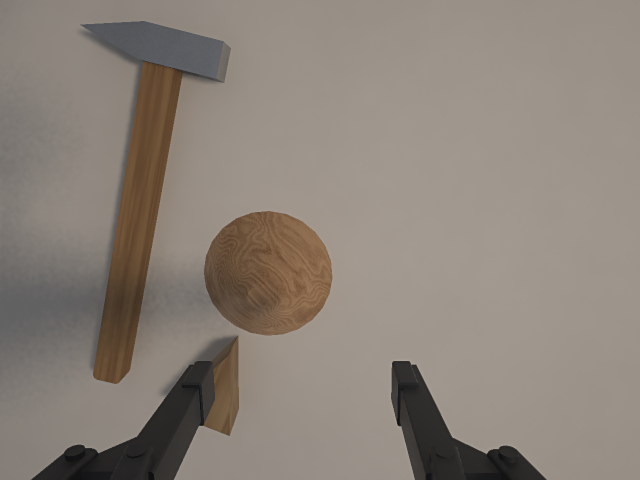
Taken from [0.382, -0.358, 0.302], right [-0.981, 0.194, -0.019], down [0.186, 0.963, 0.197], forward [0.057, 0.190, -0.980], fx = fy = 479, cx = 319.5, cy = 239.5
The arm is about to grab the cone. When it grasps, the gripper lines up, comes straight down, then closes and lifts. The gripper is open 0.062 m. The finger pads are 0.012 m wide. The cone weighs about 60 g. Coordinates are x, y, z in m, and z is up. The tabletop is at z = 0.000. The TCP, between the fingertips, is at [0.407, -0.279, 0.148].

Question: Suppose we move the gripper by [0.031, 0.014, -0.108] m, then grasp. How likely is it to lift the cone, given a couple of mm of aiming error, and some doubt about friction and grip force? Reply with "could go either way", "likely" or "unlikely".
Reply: unlikely

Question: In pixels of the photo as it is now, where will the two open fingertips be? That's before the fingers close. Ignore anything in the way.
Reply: [212, 322] and [318, 321]

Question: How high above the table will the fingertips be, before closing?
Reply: 0.040 m

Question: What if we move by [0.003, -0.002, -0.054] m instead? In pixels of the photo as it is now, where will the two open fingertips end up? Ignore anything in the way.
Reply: [234, 320] and [369, 320]

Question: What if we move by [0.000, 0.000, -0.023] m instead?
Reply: [227, 353] and [384, 352]
